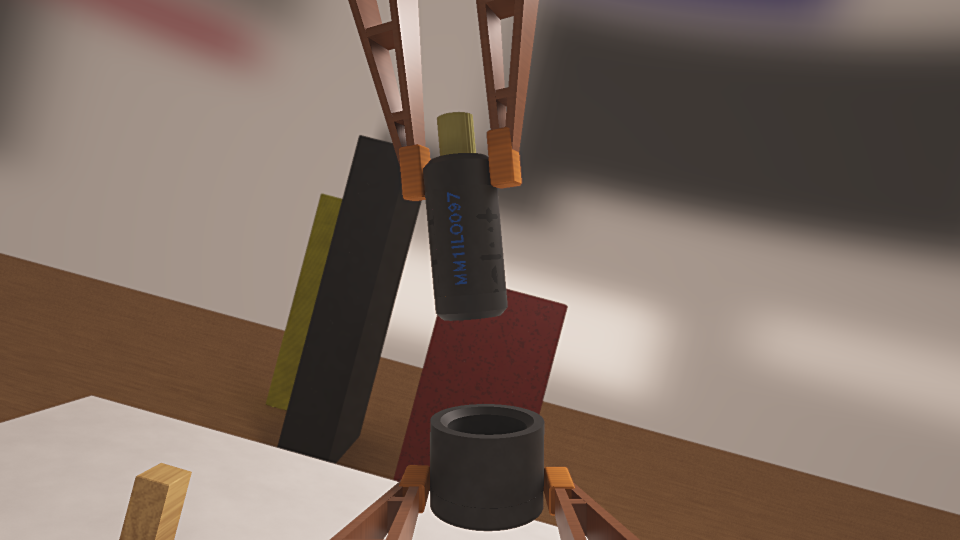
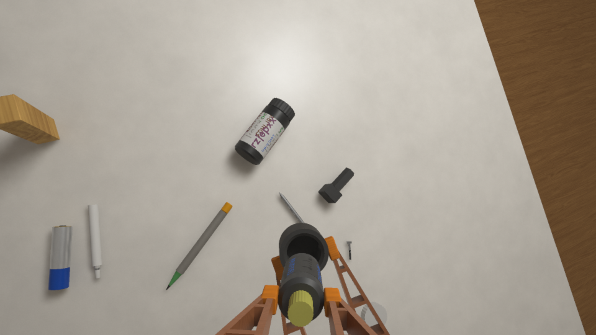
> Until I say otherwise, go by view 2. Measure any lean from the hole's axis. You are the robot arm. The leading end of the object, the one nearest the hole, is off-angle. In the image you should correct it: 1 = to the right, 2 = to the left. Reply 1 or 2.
2

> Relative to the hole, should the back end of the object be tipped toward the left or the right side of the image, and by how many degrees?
Toward the right side, 5 degrees

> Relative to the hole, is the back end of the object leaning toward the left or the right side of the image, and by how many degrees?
Toward the left side, 5 degrees

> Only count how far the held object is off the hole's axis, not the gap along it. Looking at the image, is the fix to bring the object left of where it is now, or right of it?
The fix is to bring it right.
